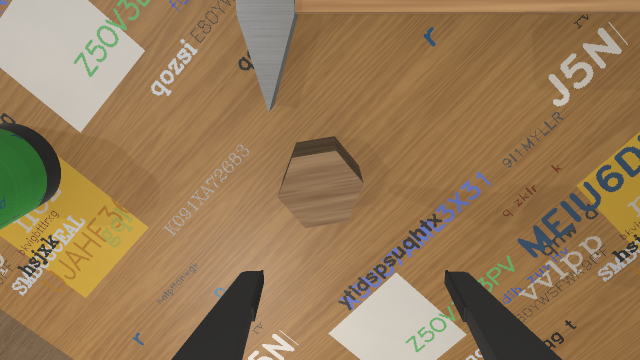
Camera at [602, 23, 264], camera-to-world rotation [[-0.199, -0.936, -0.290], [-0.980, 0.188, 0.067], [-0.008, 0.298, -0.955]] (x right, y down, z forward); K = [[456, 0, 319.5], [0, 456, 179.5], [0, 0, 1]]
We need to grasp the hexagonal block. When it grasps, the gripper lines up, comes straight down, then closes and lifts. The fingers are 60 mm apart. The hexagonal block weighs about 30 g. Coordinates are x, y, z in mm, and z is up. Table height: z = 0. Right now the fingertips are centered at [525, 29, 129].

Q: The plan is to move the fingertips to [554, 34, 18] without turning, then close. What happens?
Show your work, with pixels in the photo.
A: Open fingertips: [267, 130] and [377, 130]
Their height above the table: 18 mm
Way in: clear.
Between the pads: nothing. They close 4 mm to the side of it.
Answer: The fingers miss it, and close on air.

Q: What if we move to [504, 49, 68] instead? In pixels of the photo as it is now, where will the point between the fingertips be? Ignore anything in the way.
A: [312, 259]

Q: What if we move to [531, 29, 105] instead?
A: [347, 232]

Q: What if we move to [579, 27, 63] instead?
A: [325, 92]

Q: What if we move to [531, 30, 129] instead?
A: [346, 262]
